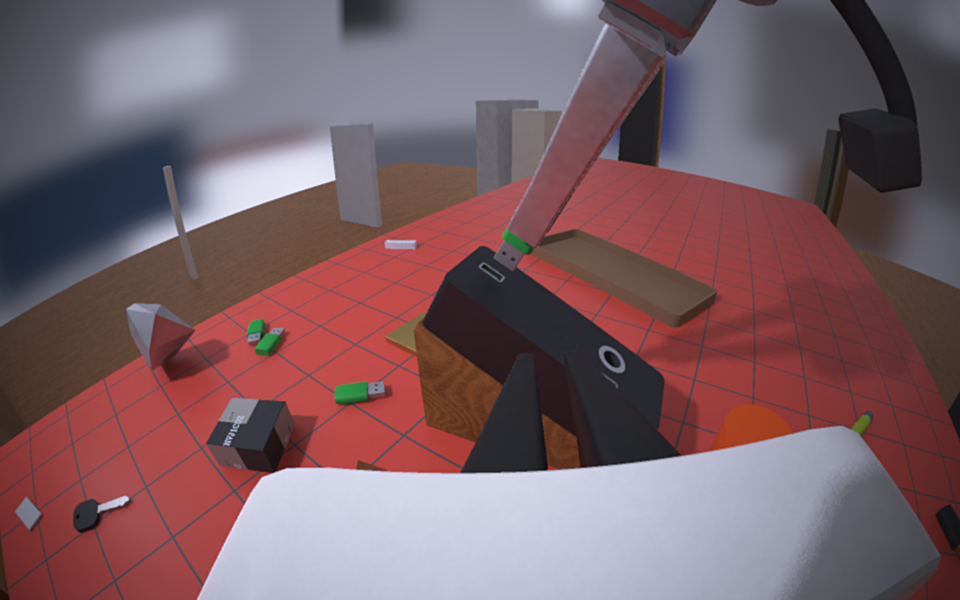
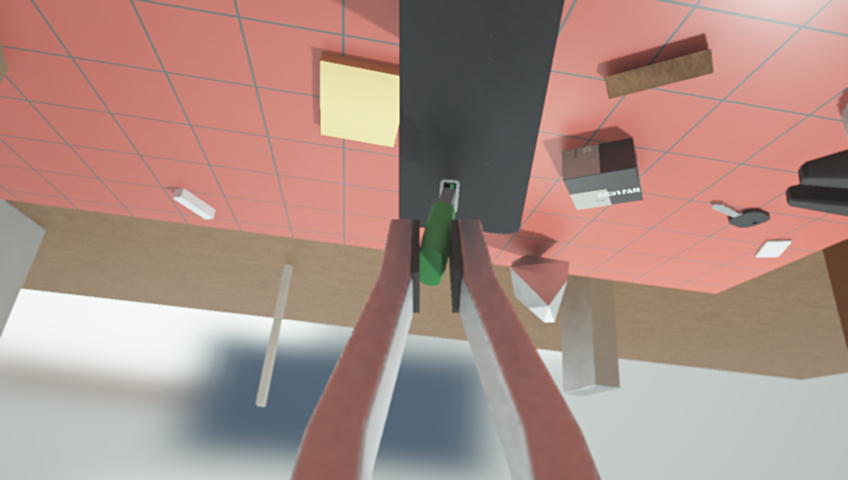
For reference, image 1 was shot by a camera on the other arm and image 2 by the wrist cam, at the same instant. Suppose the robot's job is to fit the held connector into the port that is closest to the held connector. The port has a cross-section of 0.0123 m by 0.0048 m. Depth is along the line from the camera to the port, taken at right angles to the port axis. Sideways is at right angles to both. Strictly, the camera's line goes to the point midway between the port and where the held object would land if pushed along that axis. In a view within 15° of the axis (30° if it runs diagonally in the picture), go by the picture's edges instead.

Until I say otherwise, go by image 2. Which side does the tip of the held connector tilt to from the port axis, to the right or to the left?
right
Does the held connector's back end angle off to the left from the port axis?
yes
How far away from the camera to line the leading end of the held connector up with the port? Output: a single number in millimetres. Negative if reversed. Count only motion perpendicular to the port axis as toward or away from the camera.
3.2
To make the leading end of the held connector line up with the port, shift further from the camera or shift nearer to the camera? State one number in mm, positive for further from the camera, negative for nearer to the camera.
3.2
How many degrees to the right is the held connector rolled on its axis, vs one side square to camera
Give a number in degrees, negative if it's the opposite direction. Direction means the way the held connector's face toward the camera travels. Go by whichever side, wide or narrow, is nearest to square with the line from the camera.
-11
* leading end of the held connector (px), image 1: (504, 263)
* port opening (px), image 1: (491, 272)
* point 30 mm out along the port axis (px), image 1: (518, 227)
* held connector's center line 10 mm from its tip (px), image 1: (514, 248)
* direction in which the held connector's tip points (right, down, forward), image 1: [-0.46, 0.72, 0.51]
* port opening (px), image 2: (448, 196)
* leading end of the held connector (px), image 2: (448, 202)
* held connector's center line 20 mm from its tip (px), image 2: (438, 236)
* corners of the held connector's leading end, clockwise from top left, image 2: (442, 187), (455, 188), (454, 217), (441, 215)
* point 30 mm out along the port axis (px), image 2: (445, 248)
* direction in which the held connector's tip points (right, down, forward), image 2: [0.20, -0.61, 0.77]
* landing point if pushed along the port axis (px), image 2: (449, 189)
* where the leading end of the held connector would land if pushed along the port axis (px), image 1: (496, 275)
